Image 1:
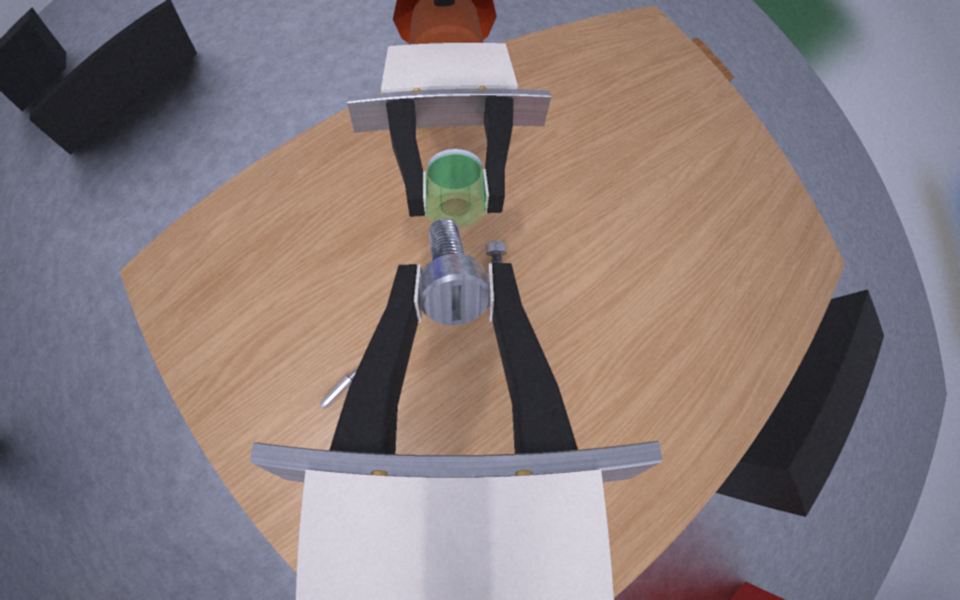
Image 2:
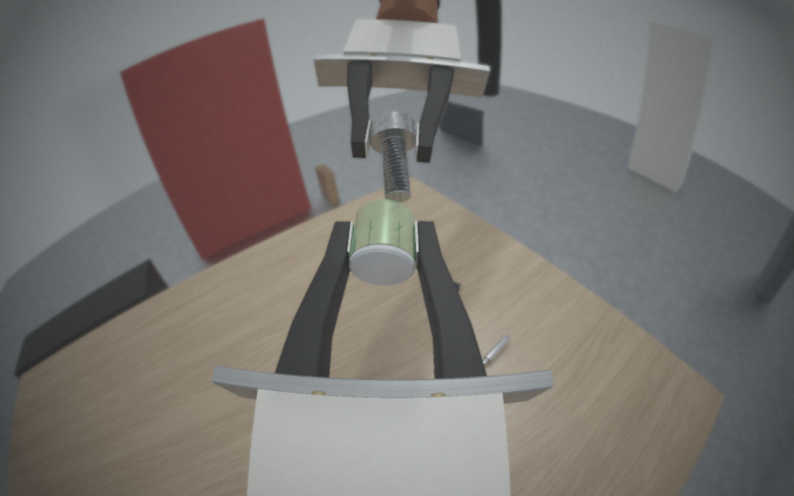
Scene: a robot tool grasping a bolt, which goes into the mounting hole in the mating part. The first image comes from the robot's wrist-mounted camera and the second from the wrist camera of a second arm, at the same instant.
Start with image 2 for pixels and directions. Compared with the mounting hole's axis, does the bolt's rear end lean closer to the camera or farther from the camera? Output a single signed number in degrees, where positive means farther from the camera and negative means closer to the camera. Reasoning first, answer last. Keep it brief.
Tip at (398, 197)
30 mm back along its center line: (393, 141)
If it were straight, that would be at (399, 157)
The difference has a component of 17.4 px closer to the camera
At about 1.63 px/mm, that's 17.4 / 1.63 = 10.7 mm
Its rear end leans asin(10.7 / 30) = 21° that way, so its tip points farther from the camera
=> -21
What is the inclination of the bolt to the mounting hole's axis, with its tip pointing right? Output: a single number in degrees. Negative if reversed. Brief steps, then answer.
Tip at (398, 197)
30 mm back along its center line: (393, 141)
If it were straight, that would be at (399, 157)
The difference has a component of 7.1 px left
At about 2.03 px/mm, that's 7.1 / 2.03 = 3.5 mm
Its rear end leans asin(3.5 / 30) = 7° that way, so its tip points right
=> 7
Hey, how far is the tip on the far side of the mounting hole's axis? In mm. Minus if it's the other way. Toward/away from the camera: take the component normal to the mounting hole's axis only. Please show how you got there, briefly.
Image 2: tip at (398, 197), mounting hole at (385, 220)
Image 1: tip at (443, 230), mounting hole at (455, 211)
Let g be the gap along the axis, d the offset away from image 2's camera, and s the offset to the right in image 2
s ≈ 5.0 mm
In image 2 it looks 10.4 mm out along the axis: 0.74 g - 0.67 d + 0.02 s = 10.4
In image 1 it looks 7.3 mm out along the axis: 0.8 g + 0.6 d + 0.02 s = 7.3
Solving: g = 11.2 mm, d = -3.0 mm
=> -3.0
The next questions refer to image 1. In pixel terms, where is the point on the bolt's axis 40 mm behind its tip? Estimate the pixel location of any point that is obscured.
(456, 302)
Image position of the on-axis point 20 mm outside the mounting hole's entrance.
(457, 252)
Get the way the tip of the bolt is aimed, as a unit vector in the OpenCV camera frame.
[-0.17, -0.70, 0.69]
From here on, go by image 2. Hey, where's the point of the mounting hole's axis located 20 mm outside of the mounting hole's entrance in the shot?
(387, 188)
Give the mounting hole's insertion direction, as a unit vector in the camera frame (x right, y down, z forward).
[-0.03, 0.80, -0.60]
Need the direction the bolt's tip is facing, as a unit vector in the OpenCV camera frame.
[0.07, 0.96, -0.27]
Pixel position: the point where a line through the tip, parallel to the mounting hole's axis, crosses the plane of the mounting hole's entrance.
(397, 216)
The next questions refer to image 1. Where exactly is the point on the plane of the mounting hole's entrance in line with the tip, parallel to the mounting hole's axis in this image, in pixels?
(443, 207)
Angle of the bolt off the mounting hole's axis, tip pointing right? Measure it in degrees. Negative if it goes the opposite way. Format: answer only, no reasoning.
-6
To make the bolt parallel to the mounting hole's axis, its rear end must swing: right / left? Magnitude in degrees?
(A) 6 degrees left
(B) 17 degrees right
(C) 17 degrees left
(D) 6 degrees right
A
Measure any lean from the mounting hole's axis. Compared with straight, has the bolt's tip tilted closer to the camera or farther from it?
Farther from the camera.
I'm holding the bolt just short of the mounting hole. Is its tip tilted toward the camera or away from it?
Away from the camera.
